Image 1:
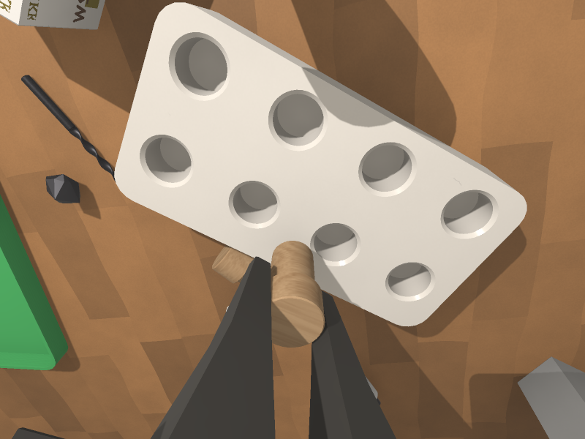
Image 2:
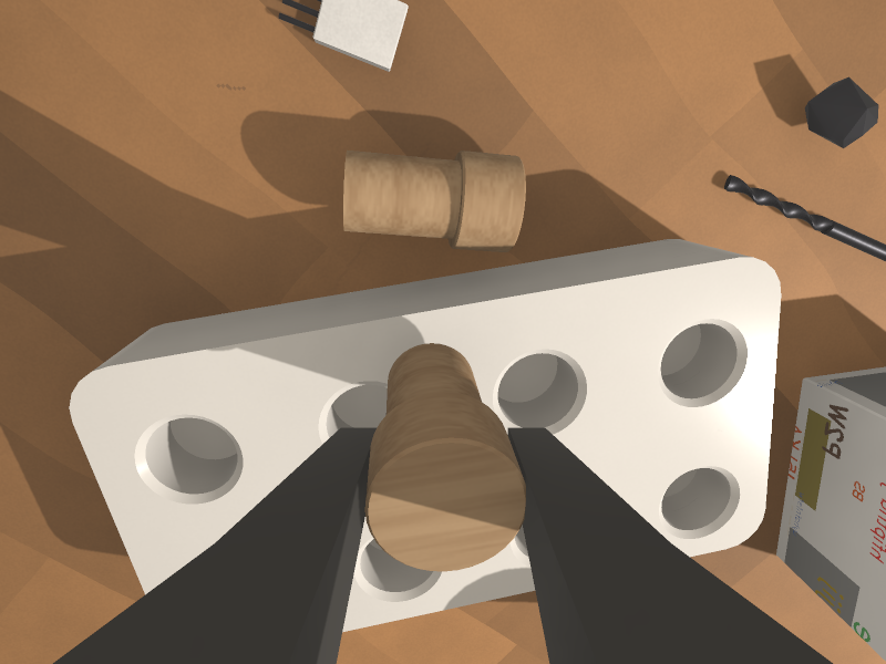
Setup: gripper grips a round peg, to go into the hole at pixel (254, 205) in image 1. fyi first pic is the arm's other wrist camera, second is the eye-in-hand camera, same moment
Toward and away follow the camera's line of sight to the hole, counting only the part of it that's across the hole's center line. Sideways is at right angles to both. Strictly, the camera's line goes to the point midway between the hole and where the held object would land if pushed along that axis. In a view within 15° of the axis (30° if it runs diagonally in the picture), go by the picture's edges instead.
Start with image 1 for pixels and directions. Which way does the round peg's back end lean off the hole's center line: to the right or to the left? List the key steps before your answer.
Leading end at (292, 258)
30 mm back along its center line: (291, 300)
If it were straight, that would be at (286, 300)
The difference has a component of 4.4 px to the right
At about 2.51 px/mm, that's 4.4 / 2.51 = 1.8 mm
Its back end leans asin(1.8 / 30) = 3° that way, so its leading end points to the left
So: Right
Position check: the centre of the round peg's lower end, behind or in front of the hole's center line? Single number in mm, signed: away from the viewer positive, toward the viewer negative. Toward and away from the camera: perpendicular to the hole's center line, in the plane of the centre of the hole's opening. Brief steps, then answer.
Image 1: leading end at (292, 258), hole at (254, 205)
Image 2: leading end at (430, 383), hole at (540, 394)
Let g be the gap along the axis, d the offset away from image 1's camera, and s the offset to the right in image 1
s ≈ 23.6 mm
In image 1 it looks 16.2 mm out along the axis: 0.46 g + 0.88 d - 0.14 s = 16.2
In image 2 it looks -16.0 mm out along the axis: 0.51 g - 0.84 d - 0.21 s = -16.0
Solving: g = 8.0 mm, d = 18.0 mm
So: 18.0
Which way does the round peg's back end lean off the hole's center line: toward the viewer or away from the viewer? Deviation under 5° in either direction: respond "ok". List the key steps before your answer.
If it were straight, the round peg would be seen about 34° from end-on
It's seen about 33° from end-on
Its back end leans 34 - 33 = 1° toward the viewer, so its leading end points away from the viewer
So: ok
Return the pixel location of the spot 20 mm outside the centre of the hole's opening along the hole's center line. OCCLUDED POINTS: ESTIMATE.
(246, 225)
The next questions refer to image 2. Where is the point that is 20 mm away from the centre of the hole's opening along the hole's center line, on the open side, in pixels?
(568, 433)
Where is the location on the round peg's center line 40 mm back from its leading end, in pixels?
(446, 497)
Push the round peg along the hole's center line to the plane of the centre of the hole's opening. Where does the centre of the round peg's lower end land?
(427, 369)
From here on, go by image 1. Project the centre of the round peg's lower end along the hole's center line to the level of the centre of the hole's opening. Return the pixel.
(293, 249)
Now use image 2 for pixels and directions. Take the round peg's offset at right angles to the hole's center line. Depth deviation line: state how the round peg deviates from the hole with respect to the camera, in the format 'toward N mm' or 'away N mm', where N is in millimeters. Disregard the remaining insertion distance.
toward 20.0 mm
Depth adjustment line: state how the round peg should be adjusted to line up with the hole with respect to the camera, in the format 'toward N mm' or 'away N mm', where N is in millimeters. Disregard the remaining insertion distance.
away 20.0 mm
